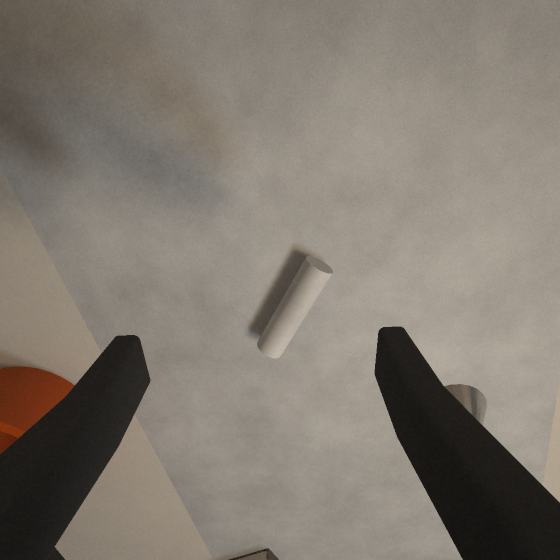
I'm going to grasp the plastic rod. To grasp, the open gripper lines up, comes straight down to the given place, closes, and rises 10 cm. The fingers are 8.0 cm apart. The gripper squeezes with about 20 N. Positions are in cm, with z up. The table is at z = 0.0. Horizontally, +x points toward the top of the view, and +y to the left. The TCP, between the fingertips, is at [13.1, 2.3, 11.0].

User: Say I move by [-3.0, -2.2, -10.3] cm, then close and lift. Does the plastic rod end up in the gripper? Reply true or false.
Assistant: true

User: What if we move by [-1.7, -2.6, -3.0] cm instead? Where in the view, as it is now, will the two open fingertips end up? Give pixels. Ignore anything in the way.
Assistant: [232, 347] and [413, 341]

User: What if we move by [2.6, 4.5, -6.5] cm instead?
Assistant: [90, 231] and [256, 224]

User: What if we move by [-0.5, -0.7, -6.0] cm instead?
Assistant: [200, 292] and [359, 287]
